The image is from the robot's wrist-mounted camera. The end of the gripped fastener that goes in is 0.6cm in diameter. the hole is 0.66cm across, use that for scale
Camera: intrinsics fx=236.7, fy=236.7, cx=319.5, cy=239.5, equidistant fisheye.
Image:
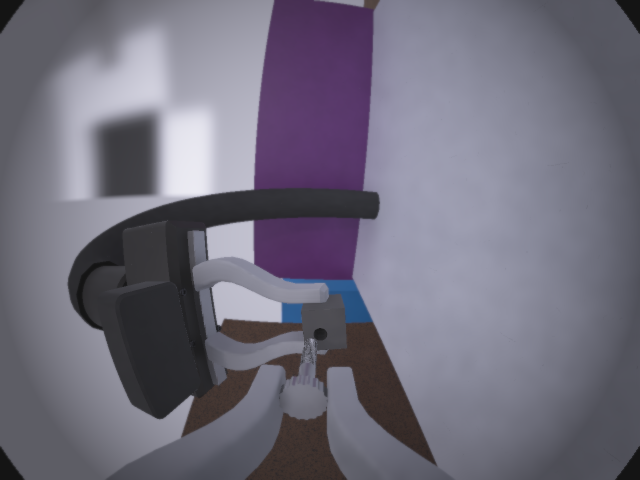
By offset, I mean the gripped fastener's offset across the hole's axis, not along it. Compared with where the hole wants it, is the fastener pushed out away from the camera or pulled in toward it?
Pushed out
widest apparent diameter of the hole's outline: 14 px
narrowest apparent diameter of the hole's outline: 12 px
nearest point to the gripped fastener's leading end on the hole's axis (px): [320, 340]
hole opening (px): [320, 334]
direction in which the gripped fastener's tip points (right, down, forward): [0.02, 0.00, 1.00]
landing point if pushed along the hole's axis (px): [311, 337]
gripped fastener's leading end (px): [310, 344]
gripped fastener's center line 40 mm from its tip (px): [303, 398]
